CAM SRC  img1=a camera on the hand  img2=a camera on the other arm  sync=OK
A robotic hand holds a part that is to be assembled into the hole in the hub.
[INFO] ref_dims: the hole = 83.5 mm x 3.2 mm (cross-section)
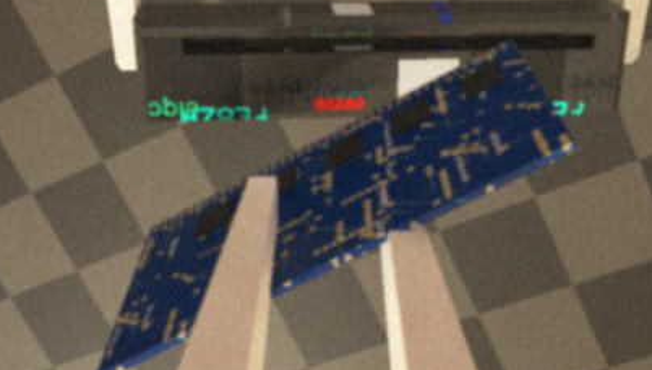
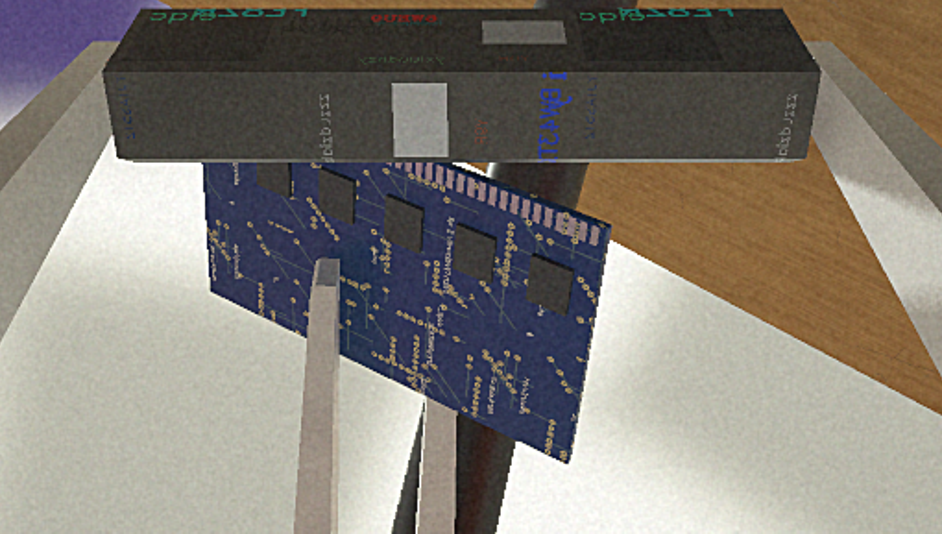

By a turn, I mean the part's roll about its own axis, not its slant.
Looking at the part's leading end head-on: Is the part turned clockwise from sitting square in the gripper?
yes

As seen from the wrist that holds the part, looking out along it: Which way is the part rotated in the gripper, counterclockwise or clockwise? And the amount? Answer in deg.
30° counterclockwise

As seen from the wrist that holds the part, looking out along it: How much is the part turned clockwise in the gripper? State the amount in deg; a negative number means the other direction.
-30
